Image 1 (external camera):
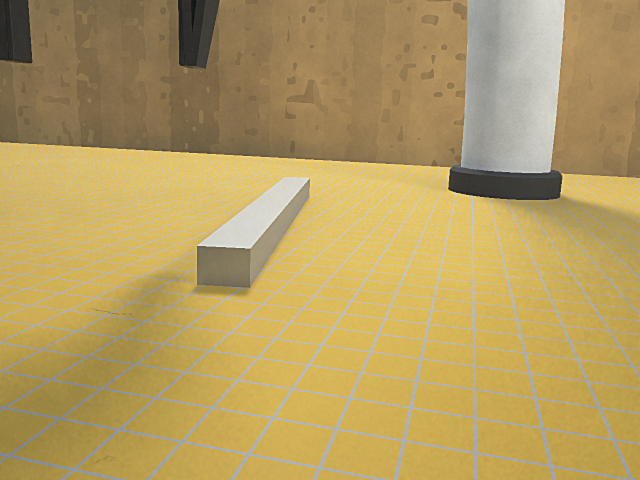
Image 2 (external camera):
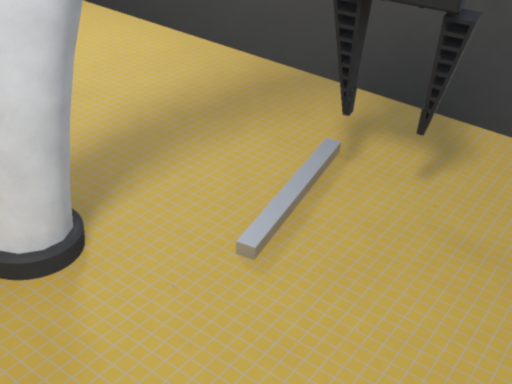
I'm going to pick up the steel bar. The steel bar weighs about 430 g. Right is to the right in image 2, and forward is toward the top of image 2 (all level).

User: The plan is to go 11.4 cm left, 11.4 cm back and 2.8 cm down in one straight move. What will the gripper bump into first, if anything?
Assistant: Nothing
